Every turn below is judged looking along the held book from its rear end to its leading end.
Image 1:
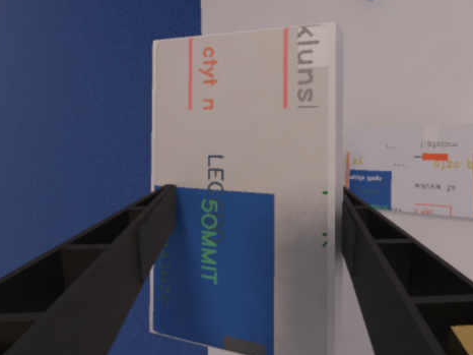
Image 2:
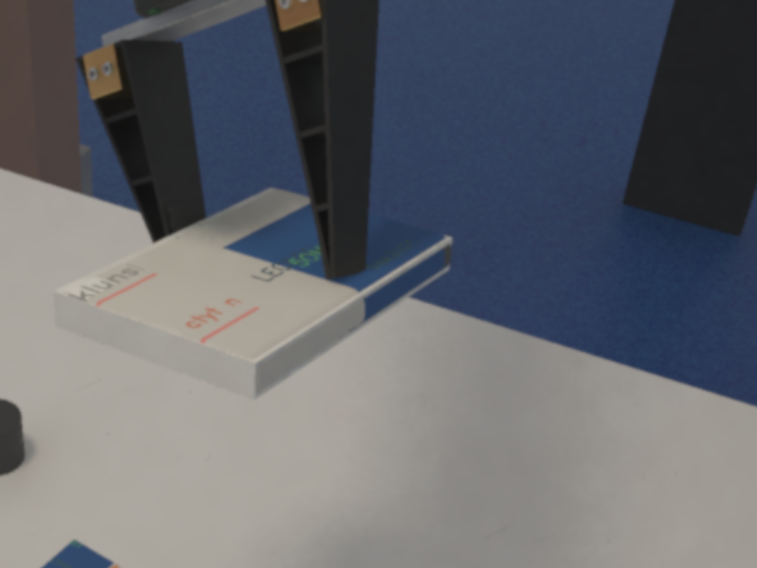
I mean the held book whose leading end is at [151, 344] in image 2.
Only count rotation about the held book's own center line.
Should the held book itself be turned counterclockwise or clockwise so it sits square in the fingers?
clockwise
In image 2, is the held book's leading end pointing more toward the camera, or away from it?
toward
